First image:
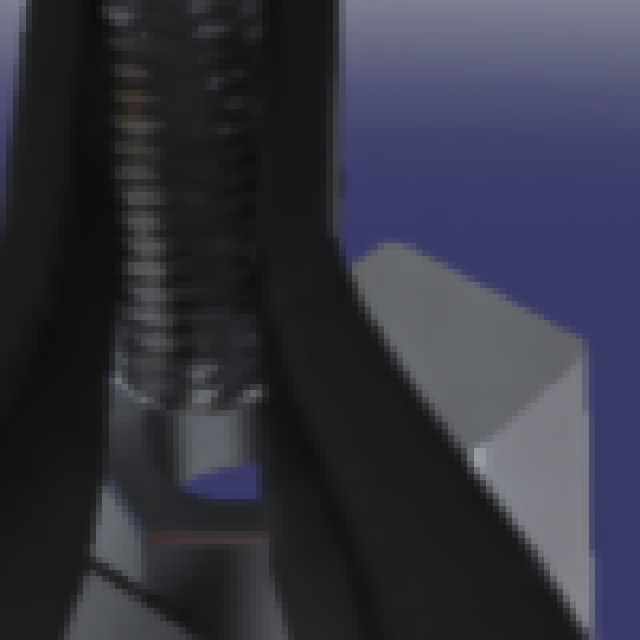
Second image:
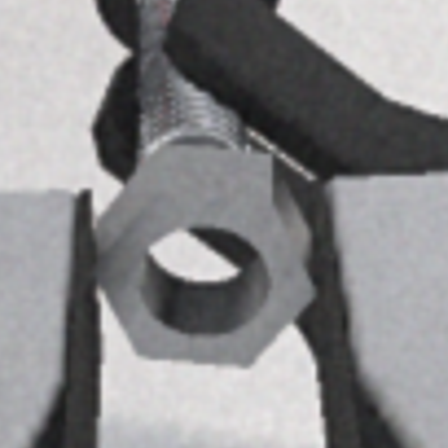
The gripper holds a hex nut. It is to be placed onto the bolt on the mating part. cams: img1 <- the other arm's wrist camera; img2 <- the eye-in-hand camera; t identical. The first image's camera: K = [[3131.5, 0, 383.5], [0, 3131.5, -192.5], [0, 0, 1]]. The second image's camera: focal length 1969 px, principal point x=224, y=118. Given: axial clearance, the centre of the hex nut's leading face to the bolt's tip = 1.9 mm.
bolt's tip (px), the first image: x=201, y=357
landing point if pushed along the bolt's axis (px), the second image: x=204, y=213
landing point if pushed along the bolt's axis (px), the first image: x=238, y=393
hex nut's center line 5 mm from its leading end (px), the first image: x=243, y=507

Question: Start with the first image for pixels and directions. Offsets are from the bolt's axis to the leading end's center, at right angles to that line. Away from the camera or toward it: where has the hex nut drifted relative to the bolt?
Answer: Toward it

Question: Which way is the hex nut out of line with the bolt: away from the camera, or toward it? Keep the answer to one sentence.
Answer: It is out of line toward the camera.
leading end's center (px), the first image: x=239, y=426

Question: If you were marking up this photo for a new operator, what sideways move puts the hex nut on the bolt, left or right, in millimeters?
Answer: Left, 1.6 mm
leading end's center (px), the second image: x=205, y=228

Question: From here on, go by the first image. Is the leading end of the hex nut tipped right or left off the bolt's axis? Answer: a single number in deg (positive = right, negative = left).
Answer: -1
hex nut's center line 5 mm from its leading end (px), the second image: x=204, y=267
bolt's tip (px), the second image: x=194, y=179
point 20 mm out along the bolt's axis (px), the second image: x=200, y=350
